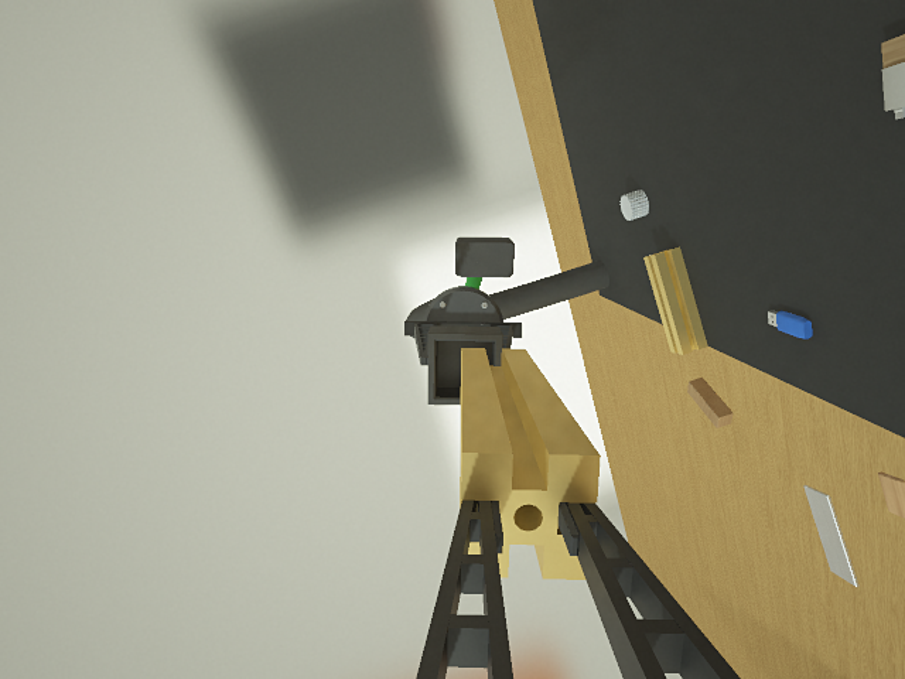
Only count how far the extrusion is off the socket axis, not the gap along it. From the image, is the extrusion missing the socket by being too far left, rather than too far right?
No
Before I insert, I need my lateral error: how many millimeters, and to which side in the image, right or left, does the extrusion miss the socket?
12.9 mm, right
